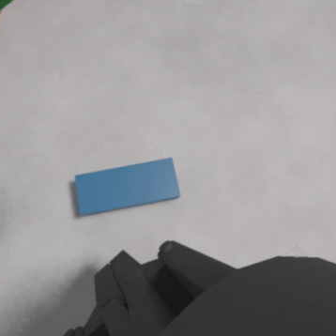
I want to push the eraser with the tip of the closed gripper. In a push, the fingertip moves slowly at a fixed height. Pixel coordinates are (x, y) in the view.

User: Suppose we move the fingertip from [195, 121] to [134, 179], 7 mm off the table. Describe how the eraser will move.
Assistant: It slides, and turns clockwise by about 15° (seen from above).
